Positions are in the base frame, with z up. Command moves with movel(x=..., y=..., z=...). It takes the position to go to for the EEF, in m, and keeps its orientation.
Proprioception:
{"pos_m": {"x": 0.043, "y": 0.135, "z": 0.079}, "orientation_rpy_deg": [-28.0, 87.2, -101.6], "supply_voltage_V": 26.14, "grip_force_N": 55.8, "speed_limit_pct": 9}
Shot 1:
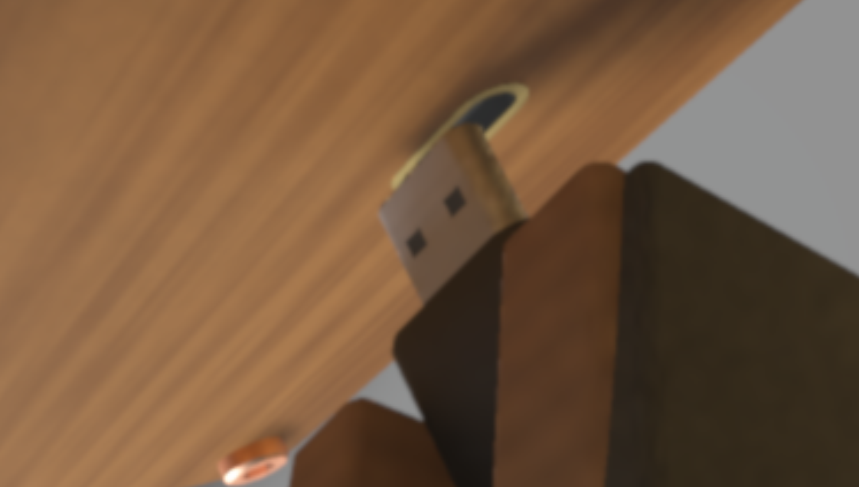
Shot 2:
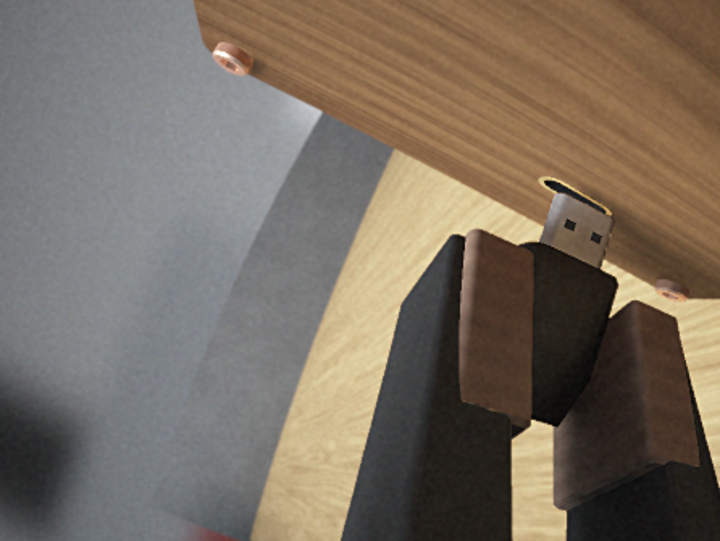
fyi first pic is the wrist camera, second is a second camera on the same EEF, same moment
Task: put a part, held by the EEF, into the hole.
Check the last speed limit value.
9%
